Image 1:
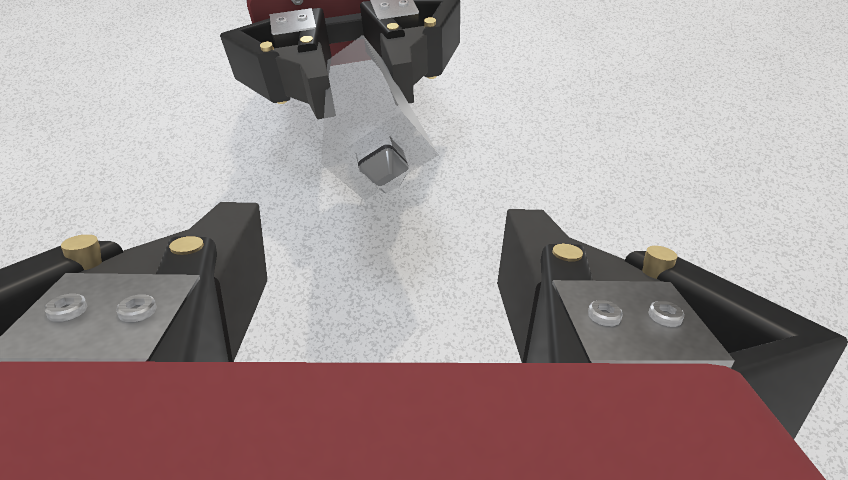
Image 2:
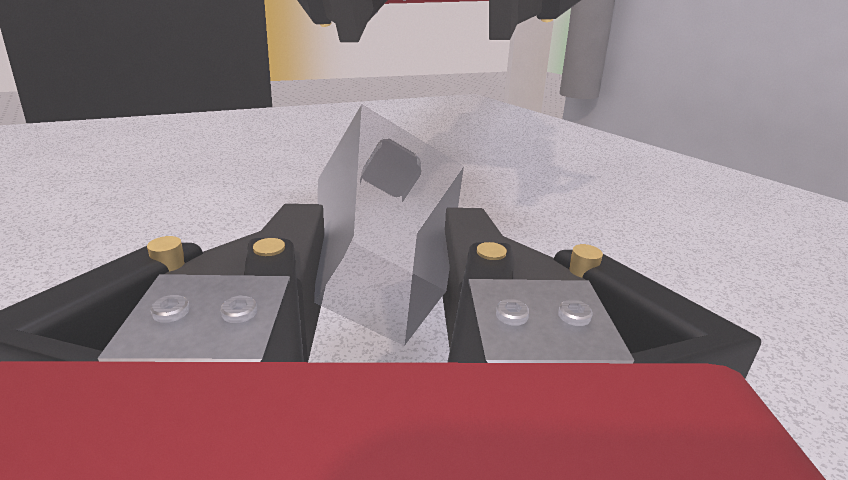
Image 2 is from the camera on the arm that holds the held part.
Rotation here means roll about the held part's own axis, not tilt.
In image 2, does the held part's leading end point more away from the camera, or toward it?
Away
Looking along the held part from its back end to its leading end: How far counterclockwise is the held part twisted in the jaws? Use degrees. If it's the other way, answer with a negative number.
-30
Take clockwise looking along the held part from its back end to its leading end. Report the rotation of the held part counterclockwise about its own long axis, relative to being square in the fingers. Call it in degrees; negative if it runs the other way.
-30
